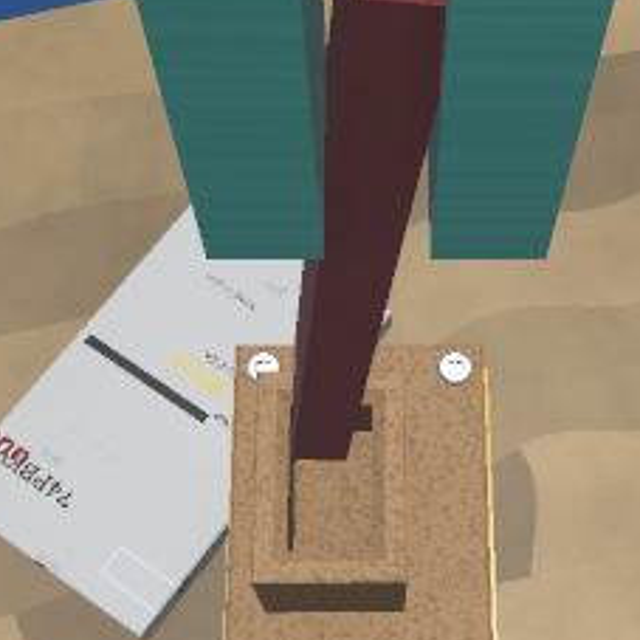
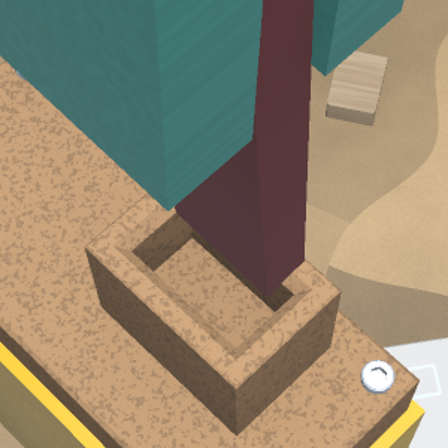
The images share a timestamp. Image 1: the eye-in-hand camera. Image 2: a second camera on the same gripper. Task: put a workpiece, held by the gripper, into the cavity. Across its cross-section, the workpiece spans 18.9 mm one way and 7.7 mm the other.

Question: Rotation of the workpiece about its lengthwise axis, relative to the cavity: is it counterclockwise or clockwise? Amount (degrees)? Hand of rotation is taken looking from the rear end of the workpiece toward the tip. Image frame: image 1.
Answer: 0.0°
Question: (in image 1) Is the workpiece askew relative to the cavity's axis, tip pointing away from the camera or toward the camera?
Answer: toward
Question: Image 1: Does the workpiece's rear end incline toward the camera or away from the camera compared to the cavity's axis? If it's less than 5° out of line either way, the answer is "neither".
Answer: neither
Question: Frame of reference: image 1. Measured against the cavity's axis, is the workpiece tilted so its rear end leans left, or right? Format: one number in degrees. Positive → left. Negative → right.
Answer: -7.4
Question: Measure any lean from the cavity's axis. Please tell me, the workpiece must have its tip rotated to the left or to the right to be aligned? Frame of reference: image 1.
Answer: To the right.
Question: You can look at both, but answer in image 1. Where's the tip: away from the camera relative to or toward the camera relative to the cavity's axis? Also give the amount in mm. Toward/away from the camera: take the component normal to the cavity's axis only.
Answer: 5.7 mm away
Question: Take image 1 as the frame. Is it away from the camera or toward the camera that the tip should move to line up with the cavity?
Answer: toward
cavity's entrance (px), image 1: (330, 472)
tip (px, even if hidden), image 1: (319, 400)
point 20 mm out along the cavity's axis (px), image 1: (324, 429)
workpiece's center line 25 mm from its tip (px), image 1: (334, 316)
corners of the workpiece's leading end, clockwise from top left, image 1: (297, 344), (343, 346), (343, 459), (294, 457)
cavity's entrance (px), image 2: (211, 267)
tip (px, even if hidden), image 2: (239, 237)
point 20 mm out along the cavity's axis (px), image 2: (208, 205)
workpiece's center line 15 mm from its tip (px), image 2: (234, 198)
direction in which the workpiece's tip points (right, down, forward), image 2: [0.04, 0.25, 0.97]
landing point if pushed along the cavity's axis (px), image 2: (239, 286)
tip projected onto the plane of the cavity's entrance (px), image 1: (325, 439)
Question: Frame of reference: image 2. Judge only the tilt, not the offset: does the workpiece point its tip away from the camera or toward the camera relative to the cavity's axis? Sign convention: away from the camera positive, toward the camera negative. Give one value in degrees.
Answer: 7.4
